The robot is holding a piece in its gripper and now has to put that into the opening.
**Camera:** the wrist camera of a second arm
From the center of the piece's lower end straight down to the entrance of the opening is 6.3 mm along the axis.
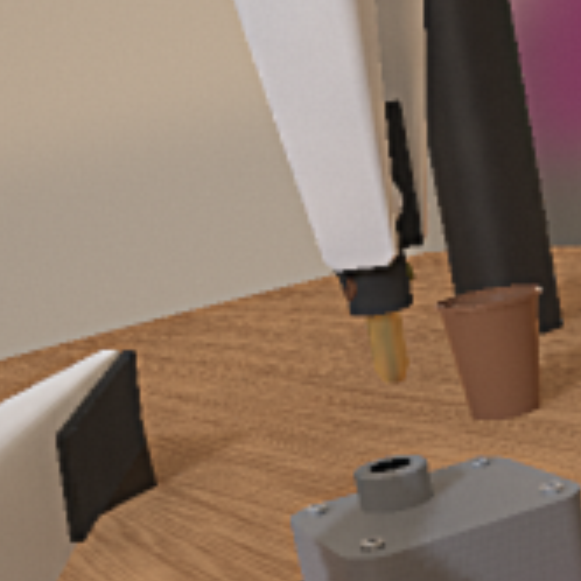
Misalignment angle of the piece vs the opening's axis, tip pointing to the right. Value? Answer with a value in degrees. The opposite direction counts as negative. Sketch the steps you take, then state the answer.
Tip at (394, 380)
20 mm back along its center line: (378, 290)
If it were straight, that would be at (377, 290)
The difference has a component of 0.5 px to the right
At about 4.71 px/mm, that's 0.5 / 4.71 = 0.1 mm
Its rear end leans asin(0.1 / 20) = 0° that way
So: 0
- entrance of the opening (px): (390, 465)
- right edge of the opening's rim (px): (411, 461)
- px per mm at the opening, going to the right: 5.5
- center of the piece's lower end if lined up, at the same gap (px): (383, 431)
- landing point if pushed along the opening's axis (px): (399, 409)
